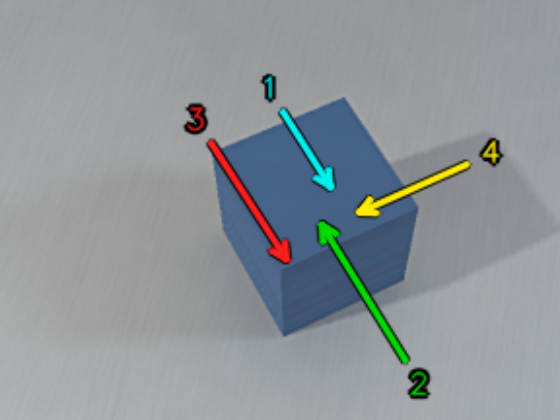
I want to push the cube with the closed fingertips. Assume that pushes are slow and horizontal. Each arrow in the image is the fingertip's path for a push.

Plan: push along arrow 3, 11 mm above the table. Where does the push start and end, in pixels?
From [211, 142] to [286, 259]

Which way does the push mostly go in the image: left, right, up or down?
down

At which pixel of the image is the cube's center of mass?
[313, 219]

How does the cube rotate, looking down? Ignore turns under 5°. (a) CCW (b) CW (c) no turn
a
